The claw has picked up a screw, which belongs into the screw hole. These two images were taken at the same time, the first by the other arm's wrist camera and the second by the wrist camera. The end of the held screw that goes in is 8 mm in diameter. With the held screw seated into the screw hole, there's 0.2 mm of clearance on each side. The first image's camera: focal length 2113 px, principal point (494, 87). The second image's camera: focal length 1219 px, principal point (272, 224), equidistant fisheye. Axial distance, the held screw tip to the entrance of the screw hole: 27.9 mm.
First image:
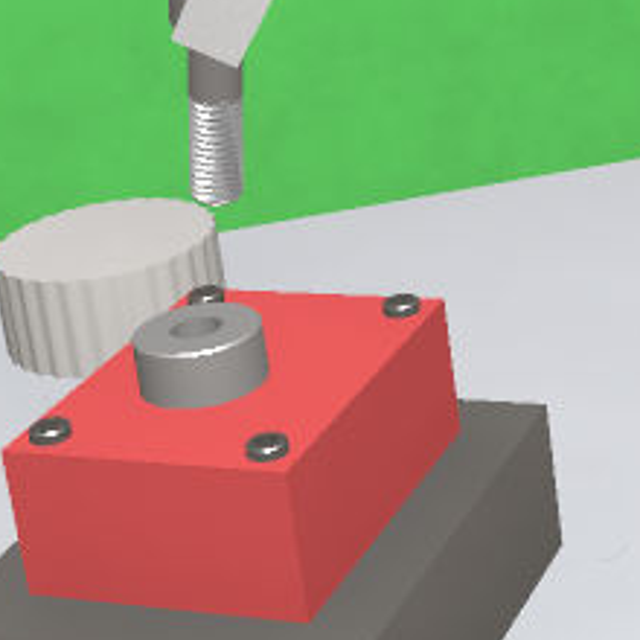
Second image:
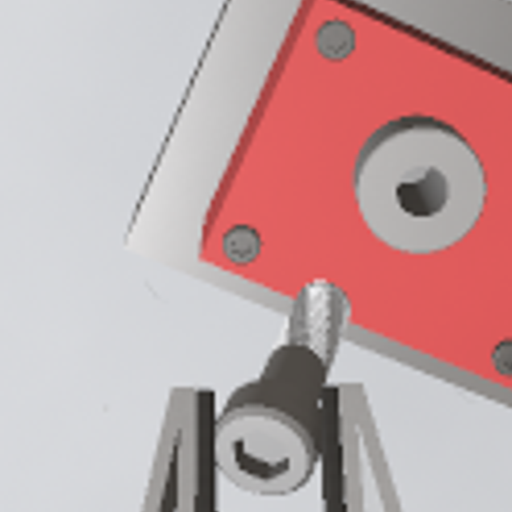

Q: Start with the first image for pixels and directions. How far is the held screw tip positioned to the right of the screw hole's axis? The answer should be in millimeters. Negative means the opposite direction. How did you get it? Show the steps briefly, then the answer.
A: Tip at (216, 192), screw hole at (196, 327)
Gap along the axis ≈ 27.9 mm
Pushed straight in, it lands at (244, 365)
Its miss has a component of 41.4 px right
Scale that way ≈ 6.54 px/mm
Offset = 41.4 / 6.54 = 6.3 mm
Final answer: 6.3

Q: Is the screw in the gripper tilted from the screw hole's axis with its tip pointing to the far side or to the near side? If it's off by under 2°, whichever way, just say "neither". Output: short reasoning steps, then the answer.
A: If it were straight, the screw would be seen about 71° from end-on
It's seen about 56° from end-on
Its back end leans 71 - 56 = 15° to the near side, so its tip points to the far side
Final answer: far side

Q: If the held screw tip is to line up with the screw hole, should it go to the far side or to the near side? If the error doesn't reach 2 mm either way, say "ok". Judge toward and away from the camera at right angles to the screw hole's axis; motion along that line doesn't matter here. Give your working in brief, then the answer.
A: The first image: tip at (216, 192), screw hole at (196, 327)
The second image: tip at (323, 305), screw hole at (422, 191)
Let g be the gap along the axis, d the offset away from the first image's camera, and s the offset to the right in the first image
s ≈ 6.3 mm
In the first image it looks 18.9 mm out along the axis: 0.93 g + 0.38 d = 18.9
In the second image it looks -19.2 mm across the axis (right is positive): 0.93 d - 0.36 s = -19.2
Solving: g = 27.8 mm, d = -18.2 mm
Final answer: far side

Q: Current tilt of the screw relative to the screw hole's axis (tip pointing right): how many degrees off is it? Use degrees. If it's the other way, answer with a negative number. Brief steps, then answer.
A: Tip at (216, 192)
20 mm back along its center line: (215, 75)
If it were straight, that would be at (196, 62)
The difference has a component of 16.1 px right
At about 7.05 px/mm, that's 16.1 / 7.05 = 2.3 mm
Its back end leans asin(2.3 / 20) = 7° that way, so its tip points left
Final answer: -7
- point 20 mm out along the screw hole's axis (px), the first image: (176, 209)
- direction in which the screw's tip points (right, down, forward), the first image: [-0.05, 0.86, 0.51]
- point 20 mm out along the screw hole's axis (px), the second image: (441, 228)
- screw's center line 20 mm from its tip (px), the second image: (292, 382)
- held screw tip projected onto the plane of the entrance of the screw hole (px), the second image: (313, 243)
